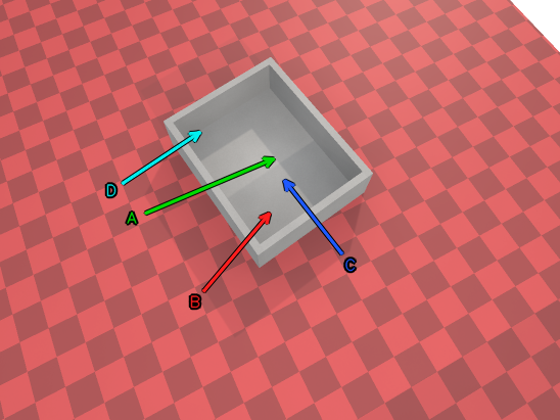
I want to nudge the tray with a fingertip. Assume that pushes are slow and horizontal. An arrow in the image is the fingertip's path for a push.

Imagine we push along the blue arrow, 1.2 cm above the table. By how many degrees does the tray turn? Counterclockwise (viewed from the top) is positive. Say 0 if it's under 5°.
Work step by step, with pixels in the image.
The push goes from [341, 253] to [285, 181].
In the image, it goes mostly up.
The center of mass is at [265, 160].
The push's line passes through the center of mass.
Pushing up, through the center of mass, slides it with almost no turn.
Answer: 0
